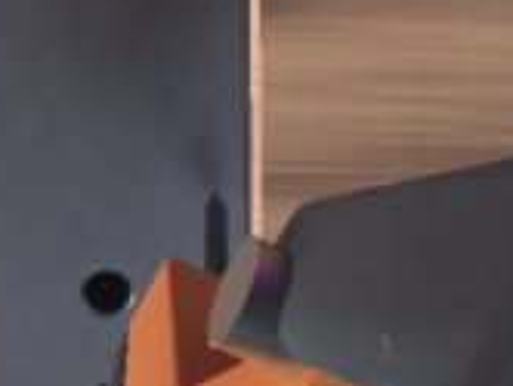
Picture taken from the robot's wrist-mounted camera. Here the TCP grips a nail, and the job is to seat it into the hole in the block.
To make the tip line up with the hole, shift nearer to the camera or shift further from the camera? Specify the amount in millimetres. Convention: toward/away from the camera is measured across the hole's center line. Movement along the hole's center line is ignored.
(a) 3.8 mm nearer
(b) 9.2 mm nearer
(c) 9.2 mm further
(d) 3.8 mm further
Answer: c
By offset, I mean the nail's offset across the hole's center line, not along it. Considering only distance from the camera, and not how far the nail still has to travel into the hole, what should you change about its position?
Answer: Move it farther from the camera
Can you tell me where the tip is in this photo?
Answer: (214, 193)
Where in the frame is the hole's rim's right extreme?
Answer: (131, 294)
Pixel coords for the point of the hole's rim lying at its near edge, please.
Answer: (106, 274)
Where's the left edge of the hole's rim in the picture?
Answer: (83, 295)
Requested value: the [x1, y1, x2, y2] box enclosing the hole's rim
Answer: [83, 274, 131, 315]
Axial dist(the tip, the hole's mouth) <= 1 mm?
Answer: yes
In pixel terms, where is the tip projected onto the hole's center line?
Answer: (107, 296)
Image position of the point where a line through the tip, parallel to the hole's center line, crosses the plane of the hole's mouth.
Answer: (214, 192)
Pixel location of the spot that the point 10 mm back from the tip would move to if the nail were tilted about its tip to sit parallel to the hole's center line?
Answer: (222, 262)
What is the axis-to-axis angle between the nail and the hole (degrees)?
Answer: 3°
